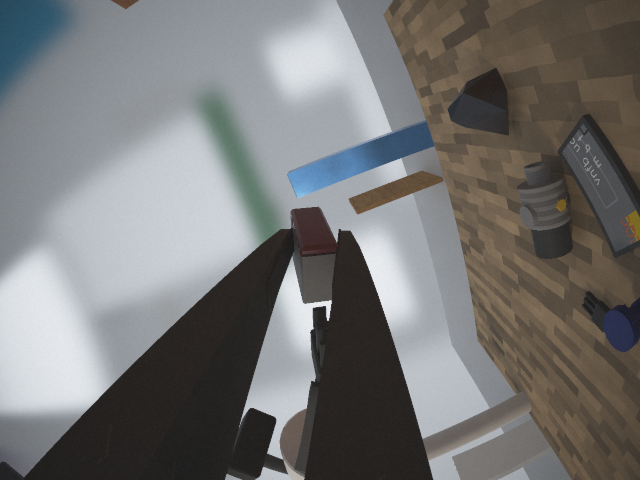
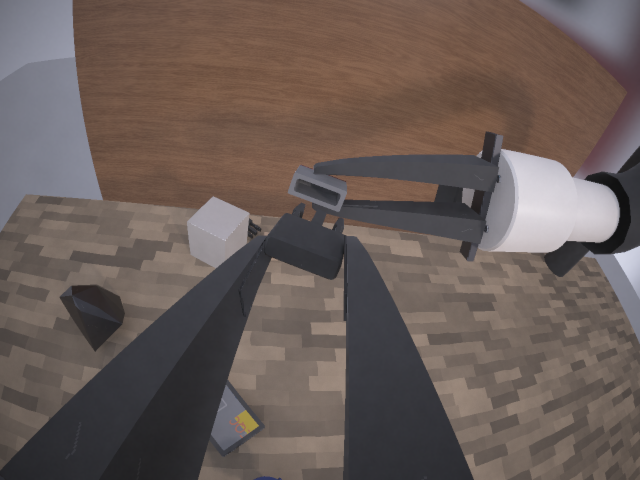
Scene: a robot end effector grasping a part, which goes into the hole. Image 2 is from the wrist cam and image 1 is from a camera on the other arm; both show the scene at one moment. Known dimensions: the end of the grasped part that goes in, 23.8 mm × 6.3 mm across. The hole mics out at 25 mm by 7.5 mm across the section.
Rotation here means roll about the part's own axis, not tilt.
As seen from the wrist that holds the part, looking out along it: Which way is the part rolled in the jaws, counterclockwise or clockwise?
Clockwise
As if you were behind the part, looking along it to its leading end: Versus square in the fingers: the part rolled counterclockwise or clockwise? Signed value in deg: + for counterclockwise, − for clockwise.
-20
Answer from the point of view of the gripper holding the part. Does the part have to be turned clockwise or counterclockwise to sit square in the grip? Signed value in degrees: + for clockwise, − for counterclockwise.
-20
